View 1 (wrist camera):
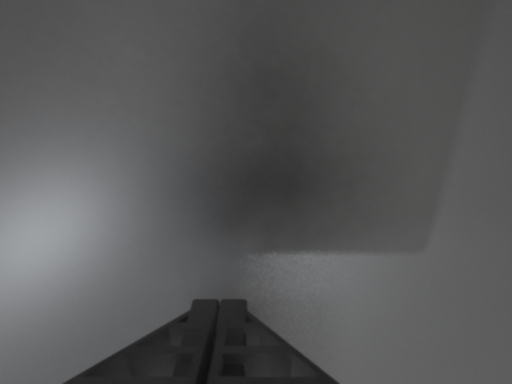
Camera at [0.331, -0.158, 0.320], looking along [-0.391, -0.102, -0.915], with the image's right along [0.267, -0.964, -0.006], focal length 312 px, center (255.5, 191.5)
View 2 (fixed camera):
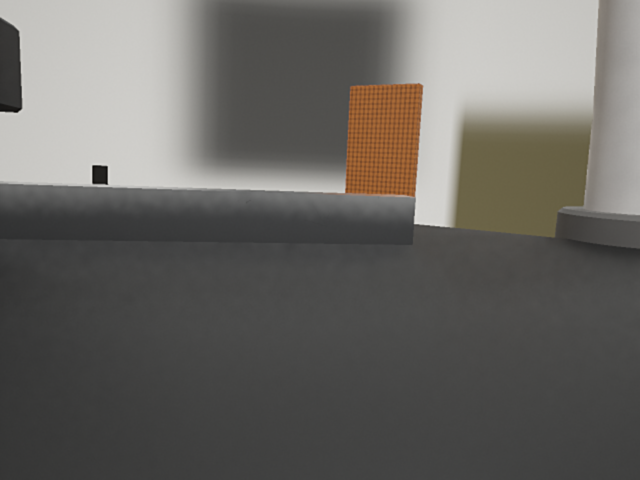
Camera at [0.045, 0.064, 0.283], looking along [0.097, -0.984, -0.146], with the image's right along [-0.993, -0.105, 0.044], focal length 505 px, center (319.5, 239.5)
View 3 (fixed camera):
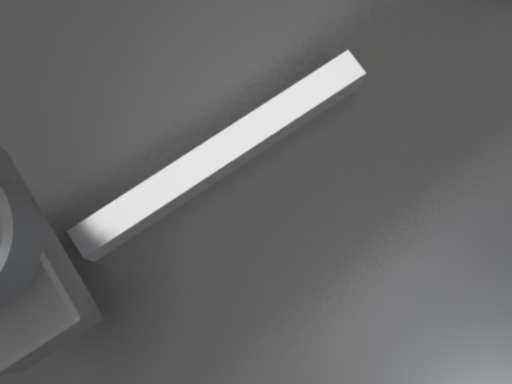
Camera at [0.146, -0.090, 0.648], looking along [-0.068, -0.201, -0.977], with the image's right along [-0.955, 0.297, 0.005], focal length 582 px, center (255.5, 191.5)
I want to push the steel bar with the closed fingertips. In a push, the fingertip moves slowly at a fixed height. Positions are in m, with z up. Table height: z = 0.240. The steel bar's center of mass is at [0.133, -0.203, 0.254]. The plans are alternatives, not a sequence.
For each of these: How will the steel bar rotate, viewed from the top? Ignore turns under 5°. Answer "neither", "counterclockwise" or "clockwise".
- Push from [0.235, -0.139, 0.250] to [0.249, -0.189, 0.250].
clockwise
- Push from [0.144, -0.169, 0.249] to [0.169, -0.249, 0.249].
clockwise
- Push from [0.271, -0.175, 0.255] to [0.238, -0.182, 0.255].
neither
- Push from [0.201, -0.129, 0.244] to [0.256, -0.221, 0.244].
clockwise
